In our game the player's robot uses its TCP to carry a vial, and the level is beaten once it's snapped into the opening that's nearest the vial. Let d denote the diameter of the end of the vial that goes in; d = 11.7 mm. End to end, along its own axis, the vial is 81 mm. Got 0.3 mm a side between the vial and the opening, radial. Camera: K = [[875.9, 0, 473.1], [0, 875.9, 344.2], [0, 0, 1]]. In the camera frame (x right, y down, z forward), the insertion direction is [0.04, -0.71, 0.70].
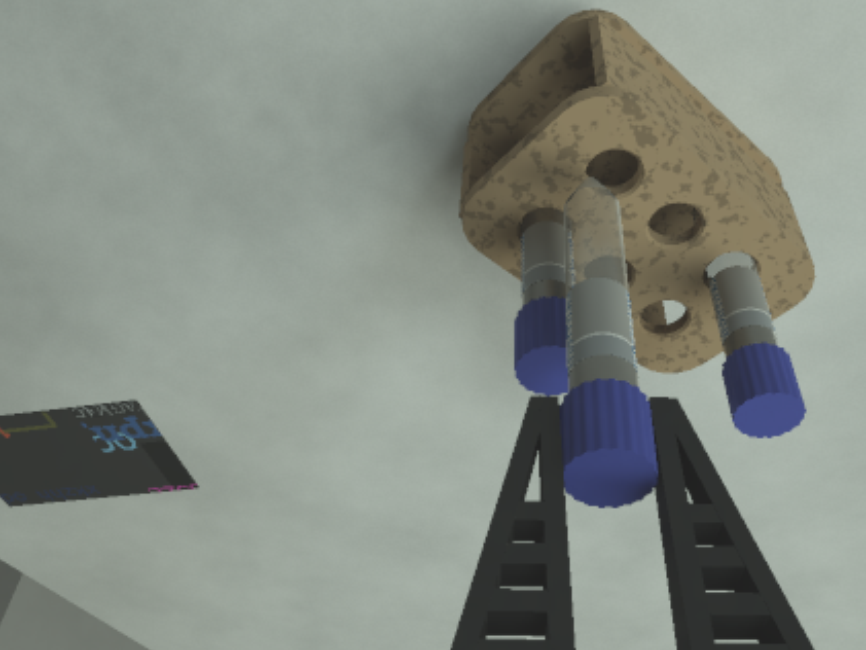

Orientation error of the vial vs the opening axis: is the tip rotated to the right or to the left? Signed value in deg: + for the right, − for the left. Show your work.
Tip at [589, 182]
50 mm back along its center line: [600, 339]
If it were straight, that would be at [606, 346]
The difference has a component of 5.2 px to the left
At about 5.72 px/mm, that's 5.2 / 5.72 = 0.9 mm
Its rear end leans asin(0.9 / 50) = 1° that way, so its tip points to the right
Final answer: 1
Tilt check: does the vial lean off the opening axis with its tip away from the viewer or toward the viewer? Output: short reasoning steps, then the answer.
Tip at [589, 182]
50 mm back along its center line: [600, 339]
If it were straight, that would be at [606, 346]
The difference has a component of 7.1 px toward the viewer
At about 3.97 px/mm, that's 7.1 / 3.97 = 1.8 mm
Its rear end leans asin(1.8 / 50) = 2° that way, so its tip points away from the viewer
Final answer: away
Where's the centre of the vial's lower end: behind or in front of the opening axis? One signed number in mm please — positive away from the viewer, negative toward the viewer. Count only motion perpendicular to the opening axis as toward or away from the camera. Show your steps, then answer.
Tip at [589, 182], opening at [613, 174]
Gap along the axis ≈ 3.6 mm
Pushed straight in, it lands at [588, 173]
Its miss has a component of 5.3 px toward the viewer
Scale that way ≈ 3.78 px/mm
Offset = 5.3 / 3.78 = 1.4 mm
Final answer: -1.4
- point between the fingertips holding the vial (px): [602, 405]
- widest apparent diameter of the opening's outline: 56 px
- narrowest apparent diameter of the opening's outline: 46 px
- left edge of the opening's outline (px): [585, 178]
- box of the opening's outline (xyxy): [585, 151, 641, 197]
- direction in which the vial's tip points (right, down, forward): [0.06, -0.69, 0.72]
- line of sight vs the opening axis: 35 degrees
